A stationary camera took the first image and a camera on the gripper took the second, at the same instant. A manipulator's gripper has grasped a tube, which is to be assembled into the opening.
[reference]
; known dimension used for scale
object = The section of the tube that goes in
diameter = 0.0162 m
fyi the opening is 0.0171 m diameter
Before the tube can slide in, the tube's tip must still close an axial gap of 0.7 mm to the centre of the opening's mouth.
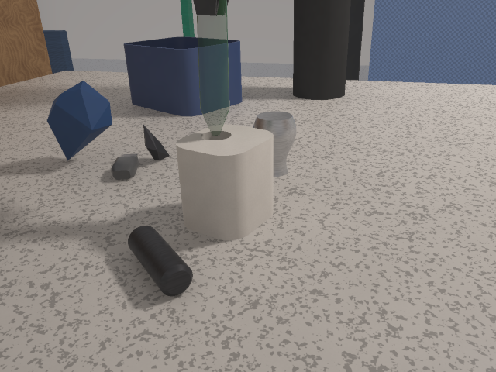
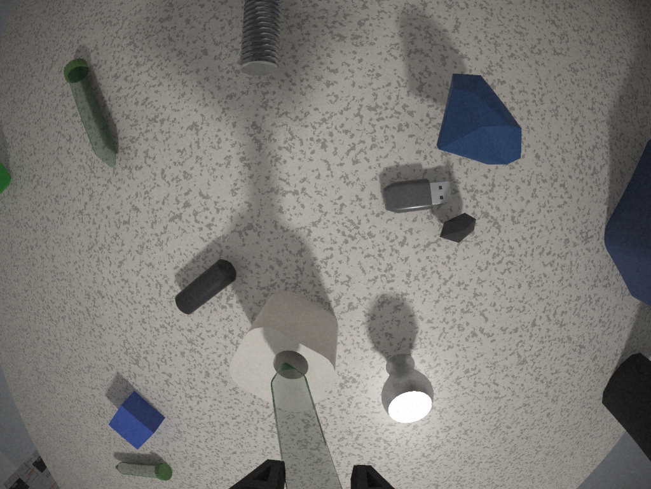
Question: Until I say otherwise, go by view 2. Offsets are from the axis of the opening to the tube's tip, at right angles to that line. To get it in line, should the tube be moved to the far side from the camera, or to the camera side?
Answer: To the camera side, 1 mm.
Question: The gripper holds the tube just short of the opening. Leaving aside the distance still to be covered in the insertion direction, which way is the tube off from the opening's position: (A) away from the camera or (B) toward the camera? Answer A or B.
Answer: A
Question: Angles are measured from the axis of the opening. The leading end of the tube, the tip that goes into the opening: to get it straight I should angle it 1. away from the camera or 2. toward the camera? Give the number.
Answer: 2
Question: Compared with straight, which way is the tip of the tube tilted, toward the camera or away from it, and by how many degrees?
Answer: Away from the camera, 6.0°
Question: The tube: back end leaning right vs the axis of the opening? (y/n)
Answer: Yes
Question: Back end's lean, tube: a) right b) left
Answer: a
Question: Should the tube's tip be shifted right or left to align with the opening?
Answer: Right
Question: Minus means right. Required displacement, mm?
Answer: -2 mm
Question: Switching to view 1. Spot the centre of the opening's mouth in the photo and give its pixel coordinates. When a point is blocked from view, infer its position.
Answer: (216, 135)
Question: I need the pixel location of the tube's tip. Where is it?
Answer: (215, 135)
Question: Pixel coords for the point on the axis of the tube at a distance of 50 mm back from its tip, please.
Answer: (212, 41)
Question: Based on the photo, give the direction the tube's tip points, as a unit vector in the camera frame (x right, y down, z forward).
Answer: [0.02, 0.99, 0.13]
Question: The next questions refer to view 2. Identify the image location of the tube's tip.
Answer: (285, 366)
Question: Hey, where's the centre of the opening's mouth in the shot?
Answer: (290, 365)
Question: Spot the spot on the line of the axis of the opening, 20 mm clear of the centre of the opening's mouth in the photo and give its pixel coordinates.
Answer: (282, 391)
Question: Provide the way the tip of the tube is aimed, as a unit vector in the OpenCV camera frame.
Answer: [-0.22, -0.20, 0.95]
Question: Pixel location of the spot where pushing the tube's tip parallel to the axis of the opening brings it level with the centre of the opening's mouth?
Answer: (285, 365)
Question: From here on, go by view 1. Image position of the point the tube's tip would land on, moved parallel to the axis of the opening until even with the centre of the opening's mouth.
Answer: (215, 136)
